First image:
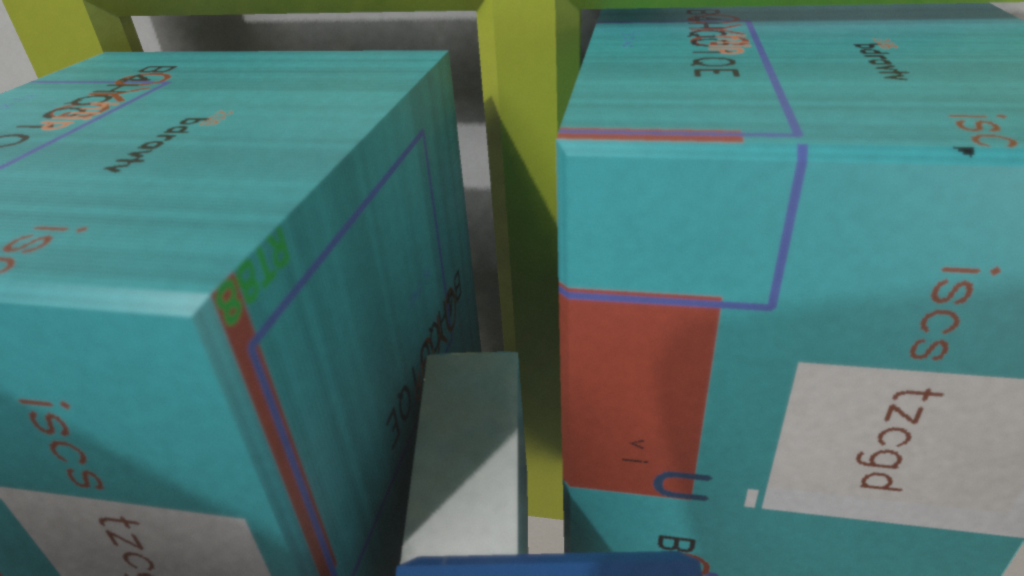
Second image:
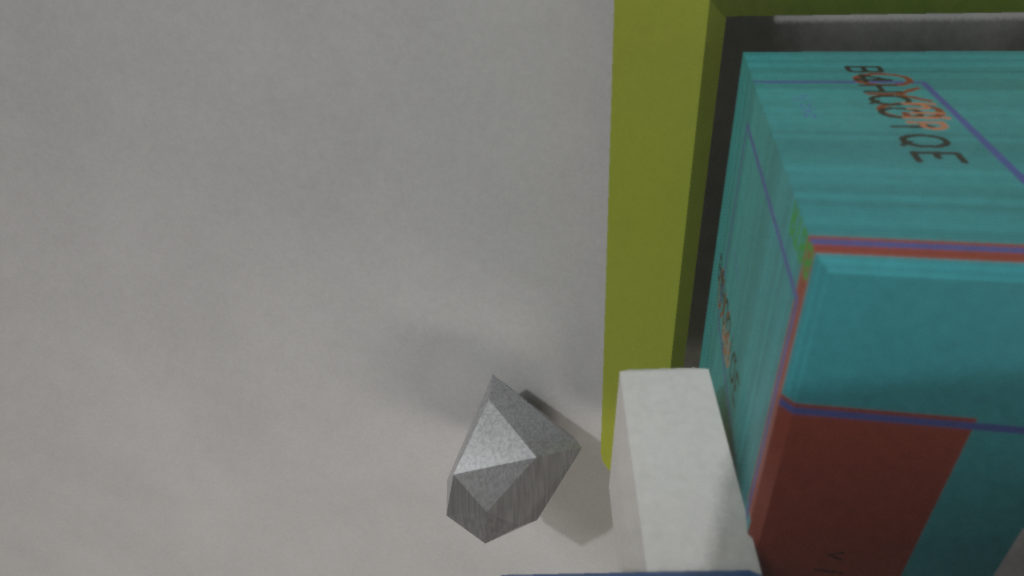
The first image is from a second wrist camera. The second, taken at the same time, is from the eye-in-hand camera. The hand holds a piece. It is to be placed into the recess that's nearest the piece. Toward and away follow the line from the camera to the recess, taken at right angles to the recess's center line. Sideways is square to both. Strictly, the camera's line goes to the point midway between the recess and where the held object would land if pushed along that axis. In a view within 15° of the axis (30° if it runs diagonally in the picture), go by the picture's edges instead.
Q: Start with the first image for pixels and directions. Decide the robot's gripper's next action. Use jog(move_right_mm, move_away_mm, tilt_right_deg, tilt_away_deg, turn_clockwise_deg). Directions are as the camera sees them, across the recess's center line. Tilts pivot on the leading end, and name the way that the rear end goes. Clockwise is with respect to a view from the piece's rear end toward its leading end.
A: jog(-0.5, -0.6, 0, 0, 0)
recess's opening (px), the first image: x=344, y=283
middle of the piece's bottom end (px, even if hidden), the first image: x=336, y=300
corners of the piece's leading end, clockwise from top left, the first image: x=119, y=57, x=444, y=56, x=491, y=474, x=271, y=449
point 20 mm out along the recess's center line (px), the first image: x=266, y=394
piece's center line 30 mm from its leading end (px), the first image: x=195, y=504
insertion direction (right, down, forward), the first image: [0.18, -0.57, 0.80]
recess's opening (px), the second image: x=855, y=283
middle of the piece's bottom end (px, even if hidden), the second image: x=859, y=300
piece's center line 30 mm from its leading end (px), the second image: x=944, y=504
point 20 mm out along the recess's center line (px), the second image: x=902, y=394
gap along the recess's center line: 3 mm
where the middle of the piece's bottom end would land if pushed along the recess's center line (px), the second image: x=854, y=288
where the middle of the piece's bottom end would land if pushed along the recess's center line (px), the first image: x=345, y=288
